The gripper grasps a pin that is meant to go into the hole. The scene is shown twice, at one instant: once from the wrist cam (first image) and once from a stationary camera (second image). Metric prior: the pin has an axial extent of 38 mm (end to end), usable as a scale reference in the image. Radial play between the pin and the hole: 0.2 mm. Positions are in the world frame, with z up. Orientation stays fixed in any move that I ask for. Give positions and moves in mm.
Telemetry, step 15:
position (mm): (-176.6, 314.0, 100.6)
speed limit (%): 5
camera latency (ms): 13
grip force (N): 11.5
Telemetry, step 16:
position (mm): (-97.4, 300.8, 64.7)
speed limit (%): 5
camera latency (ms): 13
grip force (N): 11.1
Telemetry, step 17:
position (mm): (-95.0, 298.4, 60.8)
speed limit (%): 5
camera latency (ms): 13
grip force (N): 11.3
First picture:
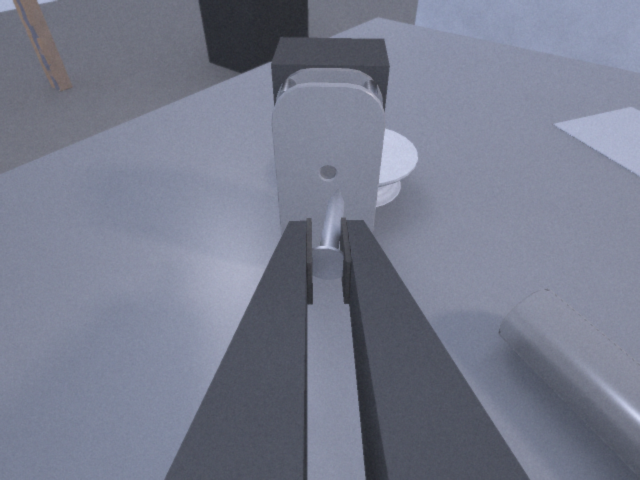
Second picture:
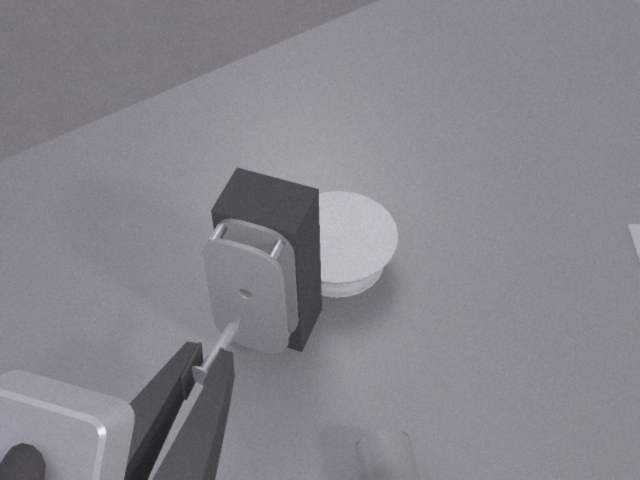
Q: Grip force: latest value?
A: 11.3 N
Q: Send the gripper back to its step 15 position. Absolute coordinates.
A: (-176.6, 314.0, 100.6)
